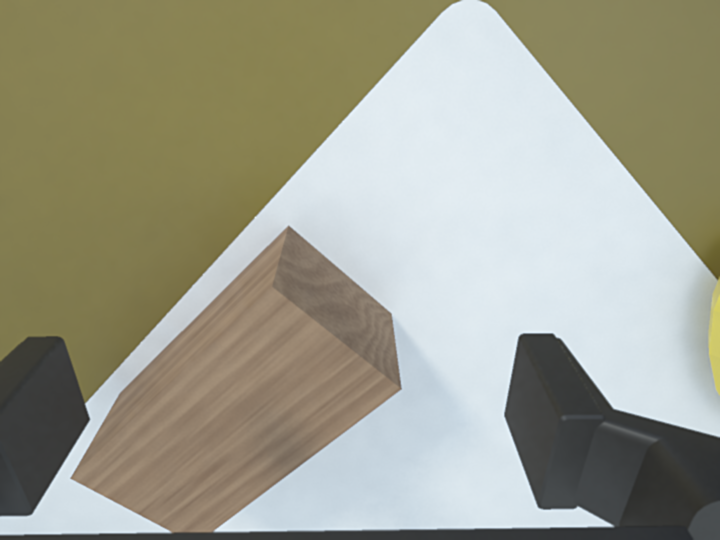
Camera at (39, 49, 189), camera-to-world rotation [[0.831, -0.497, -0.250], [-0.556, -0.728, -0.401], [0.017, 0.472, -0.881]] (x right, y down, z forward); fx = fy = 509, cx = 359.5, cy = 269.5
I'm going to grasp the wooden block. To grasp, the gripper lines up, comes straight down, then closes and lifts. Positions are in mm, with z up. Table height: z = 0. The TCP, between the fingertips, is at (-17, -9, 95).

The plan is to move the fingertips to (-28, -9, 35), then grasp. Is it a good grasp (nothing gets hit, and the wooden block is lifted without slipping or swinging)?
No

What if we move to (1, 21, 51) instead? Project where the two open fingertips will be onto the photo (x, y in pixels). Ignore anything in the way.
(111, 177) and (475, 177)

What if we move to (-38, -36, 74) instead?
(132, 420) and (467, 417)

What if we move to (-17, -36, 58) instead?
(198, 356) and (514, 354)

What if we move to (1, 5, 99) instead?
(75, 310) and (562, 308)

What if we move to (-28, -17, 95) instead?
(72, 421) and (482, 418)
